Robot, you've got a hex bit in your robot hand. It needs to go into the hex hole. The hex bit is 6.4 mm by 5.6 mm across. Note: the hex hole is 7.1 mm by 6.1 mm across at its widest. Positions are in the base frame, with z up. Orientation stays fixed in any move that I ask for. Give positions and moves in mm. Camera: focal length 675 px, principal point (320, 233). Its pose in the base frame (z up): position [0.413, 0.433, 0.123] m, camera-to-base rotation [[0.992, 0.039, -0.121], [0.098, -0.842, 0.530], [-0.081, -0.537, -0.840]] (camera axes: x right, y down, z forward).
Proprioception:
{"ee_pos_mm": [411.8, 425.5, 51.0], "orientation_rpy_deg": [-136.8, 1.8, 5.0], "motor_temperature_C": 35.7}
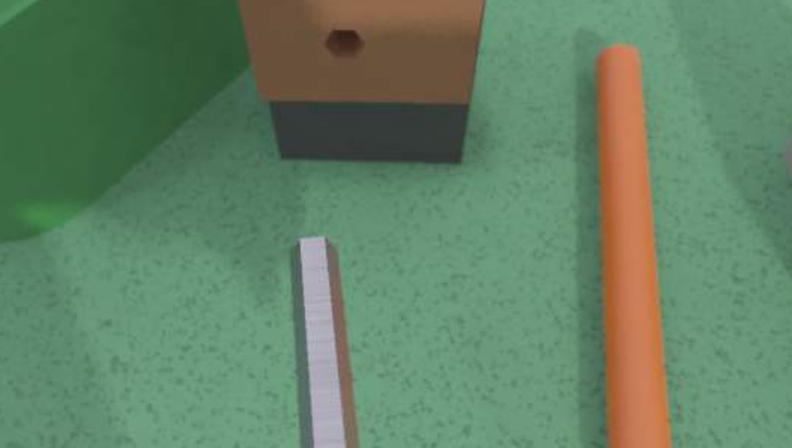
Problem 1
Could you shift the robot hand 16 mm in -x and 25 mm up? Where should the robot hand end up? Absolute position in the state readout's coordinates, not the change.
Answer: [395.8, 425.5, 76.0]

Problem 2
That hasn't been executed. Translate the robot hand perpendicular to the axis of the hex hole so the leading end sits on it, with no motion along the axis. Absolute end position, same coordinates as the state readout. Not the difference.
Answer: [412.8, 425.5, 50.3]
